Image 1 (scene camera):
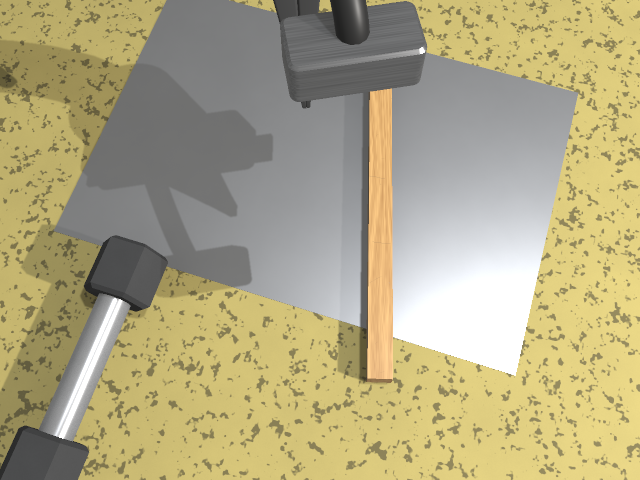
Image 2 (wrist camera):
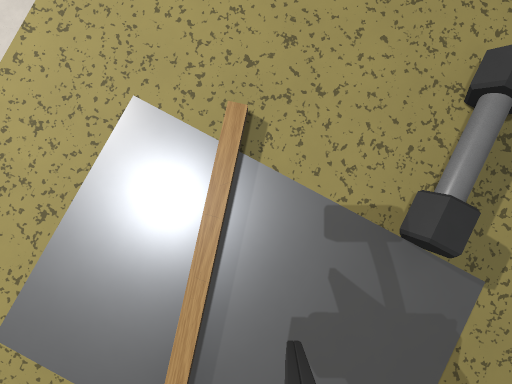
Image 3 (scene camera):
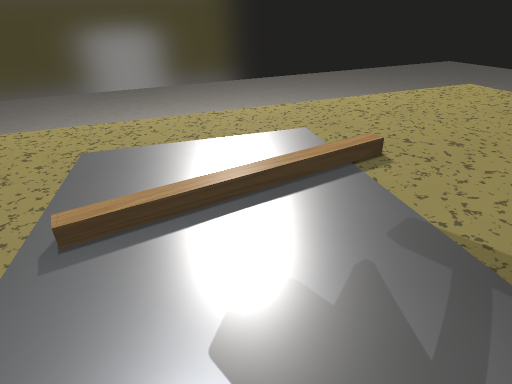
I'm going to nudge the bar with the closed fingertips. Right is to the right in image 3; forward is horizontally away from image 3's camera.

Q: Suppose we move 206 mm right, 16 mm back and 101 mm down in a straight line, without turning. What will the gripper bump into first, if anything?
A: Nothing
